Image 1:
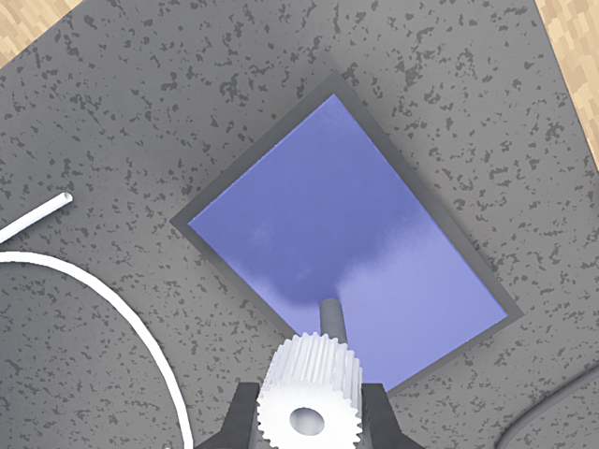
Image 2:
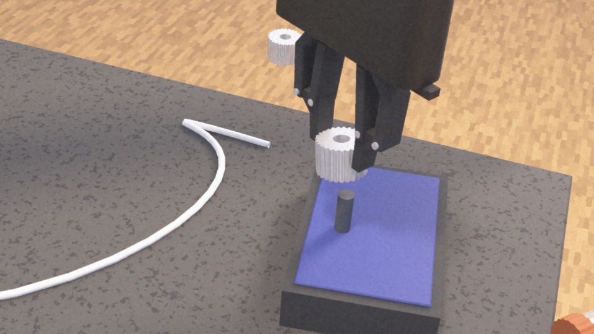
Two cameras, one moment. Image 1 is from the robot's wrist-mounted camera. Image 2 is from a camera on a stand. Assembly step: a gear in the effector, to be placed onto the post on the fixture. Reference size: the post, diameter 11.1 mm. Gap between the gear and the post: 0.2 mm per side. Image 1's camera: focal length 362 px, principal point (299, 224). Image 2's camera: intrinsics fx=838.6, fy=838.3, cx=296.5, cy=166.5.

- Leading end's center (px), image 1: (316, 371)
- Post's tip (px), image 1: (334, 347)
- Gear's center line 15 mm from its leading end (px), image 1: (310, 402)
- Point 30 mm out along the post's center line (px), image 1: (341, 404)
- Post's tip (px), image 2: (346, 194)
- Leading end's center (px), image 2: (341, 169)
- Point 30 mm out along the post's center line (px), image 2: (351, 157)
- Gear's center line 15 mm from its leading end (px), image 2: (341, 149)
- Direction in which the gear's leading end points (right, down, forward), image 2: [0.02, 0.87, 0.49]
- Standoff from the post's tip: 15.1 mm
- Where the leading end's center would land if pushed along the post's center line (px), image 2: (339, 188)
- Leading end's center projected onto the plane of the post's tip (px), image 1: (315, 345)
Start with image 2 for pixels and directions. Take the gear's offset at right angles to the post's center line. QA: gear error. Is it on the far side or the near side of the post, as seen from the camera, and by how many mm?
Far side, 5.9 mm
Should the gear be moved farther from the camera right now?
No
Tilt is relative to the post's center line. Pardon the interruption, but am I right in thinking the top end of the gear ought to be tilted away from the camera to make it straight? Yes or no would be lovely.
No
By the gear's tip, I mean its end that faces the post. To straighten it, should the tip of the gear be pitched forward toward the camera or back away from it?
The tip should be pitched back away from the camera.
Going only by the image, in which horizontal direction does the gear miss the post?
Leftward
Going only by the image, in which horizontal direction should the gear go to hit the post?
Rightward
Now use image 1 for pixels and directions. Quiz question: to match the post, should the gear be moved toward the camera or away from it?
Away from it
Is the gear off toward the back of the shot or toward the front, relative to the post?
Toward the front
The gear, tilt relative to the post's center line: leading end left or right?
Right
